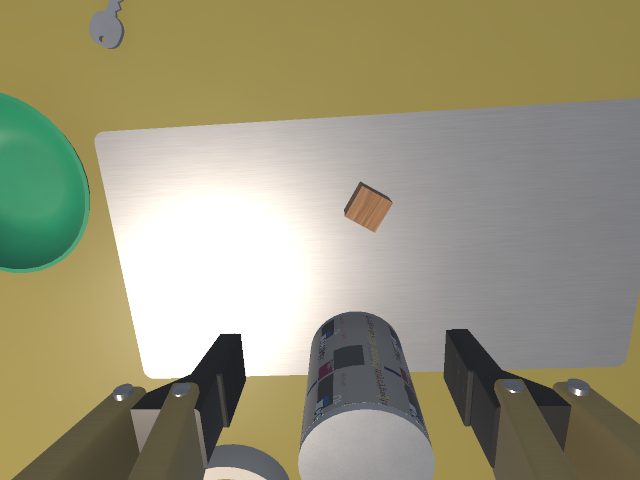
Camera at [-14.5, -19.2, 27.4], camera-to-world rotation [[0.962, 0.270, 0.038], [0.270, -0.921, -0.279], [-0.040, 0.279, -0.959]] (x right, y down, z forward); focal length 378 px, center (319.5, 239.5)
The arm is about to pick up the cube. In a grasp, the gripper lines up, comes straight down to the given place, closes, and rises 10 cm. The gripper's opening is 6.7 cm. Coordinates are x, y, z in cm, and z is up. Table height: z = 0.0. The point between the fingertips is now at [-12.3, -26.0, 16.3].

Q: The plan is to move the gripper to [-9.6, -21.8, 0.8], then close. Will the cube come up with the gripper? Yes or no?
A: No

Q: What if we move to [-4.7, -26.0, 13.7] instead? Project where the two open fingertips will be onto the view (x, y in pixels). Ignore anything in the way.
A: [436, 369] and [605, 366]

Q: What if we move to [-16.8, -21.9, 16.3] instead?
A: [127, 205] and [348, 197]

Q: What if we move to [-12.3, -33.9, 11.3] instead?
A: [234, 427] and [362, 426]

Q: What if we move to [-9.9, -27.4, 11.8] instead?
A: [308, 339] and [455, 336]

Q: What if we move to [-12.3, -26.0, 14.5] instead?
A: [254, 329] and [431, 326]

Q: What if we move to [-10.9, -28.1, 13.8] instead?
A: [278, 372] and [441, 369]

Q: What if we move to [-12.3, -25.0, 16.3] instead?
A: [250, 329] and [456, 325]

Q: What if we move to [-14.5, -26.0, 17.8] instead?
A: [159, 366] and [385, 363]
